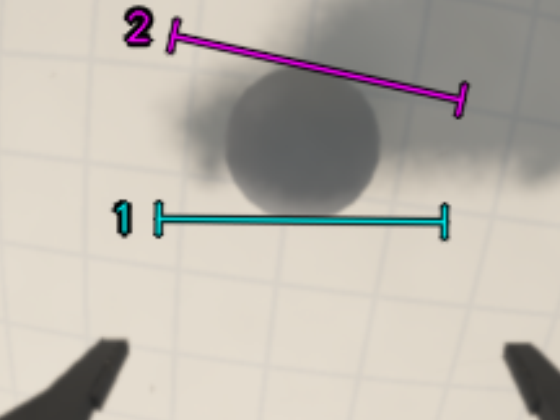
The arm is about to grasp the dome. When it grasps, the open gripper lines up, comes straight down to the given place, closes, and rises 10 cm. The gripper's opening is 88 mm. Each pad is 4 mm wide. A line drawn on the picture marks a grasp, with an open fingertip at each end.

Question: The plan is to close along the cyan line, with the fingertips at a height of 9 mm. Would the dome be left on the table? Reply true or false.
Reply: true
